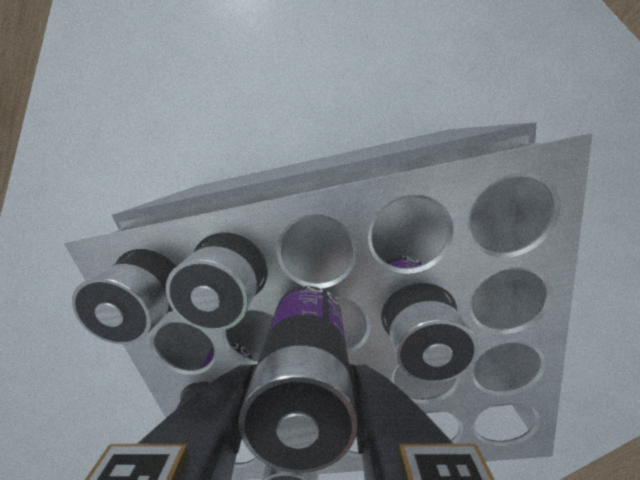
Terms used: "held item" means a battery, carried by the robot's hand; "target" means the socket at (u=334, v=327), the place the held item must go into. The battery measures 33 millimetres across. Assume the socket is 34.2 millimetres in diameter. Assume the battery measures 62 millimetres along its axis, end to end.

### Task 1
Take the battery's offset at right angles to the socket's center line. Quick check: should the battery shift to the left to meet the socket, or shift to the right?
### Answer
It should shift to the right.

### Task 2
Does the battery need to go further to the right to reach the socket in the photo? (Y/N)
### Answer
Y

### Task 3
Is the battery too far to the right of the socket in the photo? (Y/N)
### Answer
N

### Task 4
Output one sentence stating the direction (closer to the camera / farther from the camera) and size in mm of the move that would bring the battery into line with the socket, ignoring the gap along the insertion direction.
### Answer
Move it 8.5 mm farther from the camera.

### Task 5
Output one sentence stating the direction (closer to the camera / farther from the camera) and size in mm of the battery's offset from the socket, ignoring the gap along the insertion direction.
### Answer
The battery is 8.5 mm closer to the camera.

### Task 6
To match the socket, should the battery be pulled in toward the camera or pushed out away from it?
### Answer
Pushed out

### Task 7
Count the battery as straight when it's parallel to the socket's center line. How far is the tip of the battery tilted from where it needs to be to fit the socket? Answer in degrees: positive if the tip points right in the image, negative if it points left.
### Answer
-2°

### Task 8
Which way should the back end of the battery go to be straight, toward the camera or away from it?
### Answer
Away from the camera, by 8°.

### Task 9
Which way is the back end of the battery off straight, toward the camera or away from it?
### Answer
Toward the camera, by 8°.

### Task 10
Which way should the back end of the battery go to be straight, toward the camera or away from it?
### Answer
Away from the camera, by 8°.
